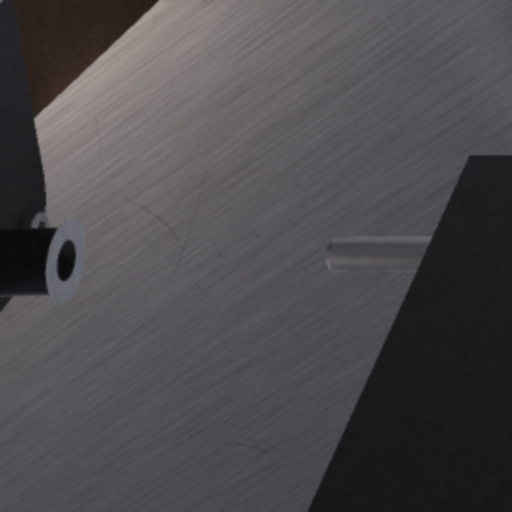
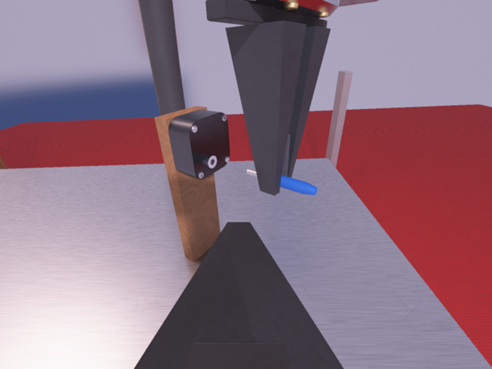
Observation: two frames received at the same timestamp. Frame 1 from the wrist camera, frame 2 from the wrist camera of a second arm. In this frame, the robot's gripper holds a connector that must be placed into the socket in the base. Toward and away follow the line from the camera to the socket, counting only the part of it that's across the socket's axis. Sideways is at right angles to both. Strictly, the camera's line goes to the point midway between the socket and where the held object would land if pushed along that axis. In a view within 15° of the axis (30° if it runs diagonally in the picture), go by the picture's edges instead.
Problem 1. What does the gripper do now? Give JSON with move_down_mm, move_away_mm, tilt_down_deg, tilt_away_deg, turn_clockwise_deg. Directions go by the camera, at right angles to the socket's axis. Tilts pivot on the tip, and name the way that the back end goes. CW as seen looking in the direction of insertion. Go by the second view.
{"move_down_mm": 0.2, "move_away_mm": 0.1, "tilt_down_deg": -1, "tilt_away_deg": 2, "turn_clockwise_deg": 0}
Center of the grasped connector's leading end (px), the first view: x=328, y=253
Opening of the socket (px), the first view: x=66, y=260
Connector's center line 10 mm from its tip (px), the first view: x=411, y=253
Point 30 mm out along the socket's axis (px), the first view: x=312, y=252
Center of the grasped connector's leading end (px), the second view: x=247, y=171
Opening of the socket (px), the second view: x=212, y=162
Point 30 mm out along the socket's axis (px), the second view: x=245, y=171
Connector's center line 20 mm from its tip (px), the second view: x=272, y=178
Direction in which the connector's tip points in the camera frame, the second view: [-0.80, -0.26, 0.54]
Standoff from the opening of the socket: 32.0 mm
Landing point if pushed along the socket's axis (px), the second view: x=212, y=161
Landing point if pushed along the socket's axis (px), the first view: x=65, y=261
